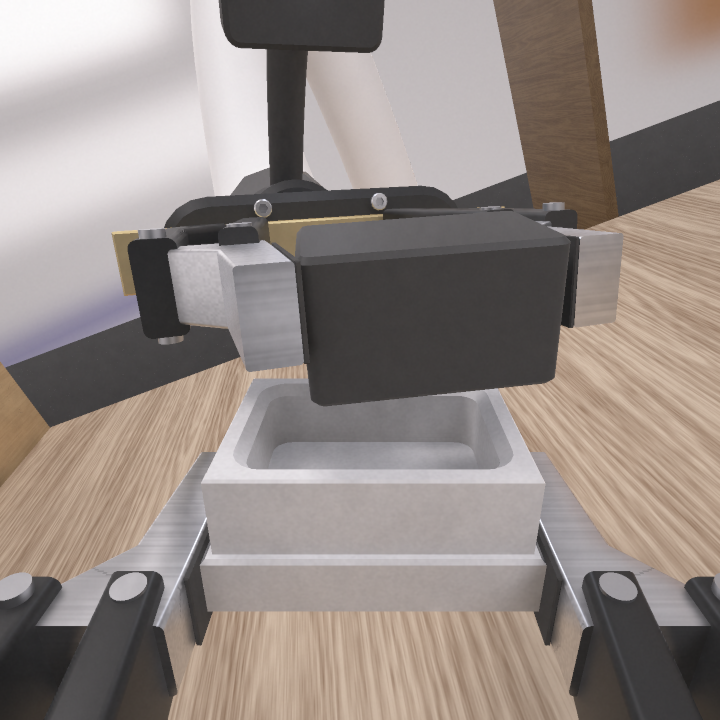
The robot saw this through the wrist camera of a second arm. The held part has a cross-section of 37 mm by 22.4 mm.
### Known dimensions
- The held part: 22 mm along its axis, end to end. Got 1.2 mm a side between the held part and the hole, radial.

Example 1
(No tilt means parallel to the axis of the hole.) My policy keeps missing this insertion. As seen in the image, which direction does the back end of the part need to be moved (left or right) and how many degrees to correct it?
Right, 2.8 degrees
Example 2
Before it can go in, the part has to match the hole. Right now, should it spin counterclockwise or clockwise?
clockwise
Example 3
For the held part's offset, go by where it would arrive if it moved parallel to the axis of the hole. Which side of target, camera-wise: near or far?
Far.
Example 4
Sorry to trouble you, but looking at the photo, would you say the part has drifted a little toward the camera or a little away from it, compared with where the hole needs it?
away
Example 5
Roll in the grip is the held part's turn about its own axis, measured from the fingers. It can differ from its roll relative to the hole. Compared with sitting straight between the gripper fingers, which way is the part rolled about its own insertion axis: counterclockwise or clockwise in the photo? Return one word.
clockwise
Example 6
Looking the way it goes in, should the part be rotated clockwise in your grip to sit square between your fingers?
No
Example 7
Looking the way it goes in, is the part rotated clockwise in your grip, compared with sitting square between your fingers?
Yes
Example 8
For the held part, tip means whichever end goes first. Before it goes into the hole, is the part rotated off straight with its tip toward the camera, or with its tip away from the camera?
It's rotated with its tip away from the camera.
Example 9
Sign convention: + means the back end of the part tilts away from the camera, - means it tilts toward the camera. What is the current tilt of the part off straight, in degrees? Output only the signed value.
-2.7
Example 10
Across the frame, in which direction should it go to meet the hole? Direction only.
left
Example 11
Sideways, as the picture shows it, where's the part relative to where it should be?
Too far right
